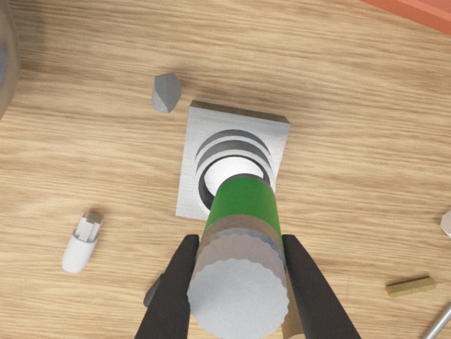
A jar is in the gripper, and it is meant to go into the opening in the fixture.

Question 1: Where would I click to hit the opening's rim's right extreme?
(266, 185)

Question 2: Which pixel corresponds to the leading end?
(245, 199)

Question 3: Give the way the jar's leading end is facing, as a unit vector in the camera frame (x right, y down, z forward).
[0.09, -0.31, 0.95]

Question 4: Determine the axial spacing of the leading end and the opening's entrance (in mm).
1.8 mm

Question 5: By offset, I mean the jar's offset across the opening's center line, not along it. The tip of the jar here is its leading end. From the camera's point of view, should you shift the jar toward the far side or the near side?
The near side

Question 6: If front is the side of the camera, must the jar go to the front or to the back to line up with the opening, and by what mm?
To the front, 5.6 mm.

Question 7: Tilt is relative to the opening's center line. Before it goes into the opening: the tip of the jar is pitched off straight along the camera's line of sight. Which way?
Away from the lens

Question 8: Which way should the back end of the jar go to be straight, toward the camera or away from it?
Away from the camera, by 6°.

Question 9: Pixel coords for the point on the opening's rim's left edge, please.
(202, 191)

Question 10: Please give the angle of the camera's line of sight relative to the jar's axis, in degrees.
24 degrees

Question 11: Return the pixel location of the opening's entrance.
(234, 188)

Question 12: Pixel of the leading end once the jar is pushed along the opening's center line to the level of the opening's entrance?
(244, 198)

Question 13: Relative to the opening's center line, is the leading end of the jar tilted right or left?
right

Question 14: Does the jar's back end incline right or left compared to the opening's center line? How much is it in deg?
left, 5 degrees
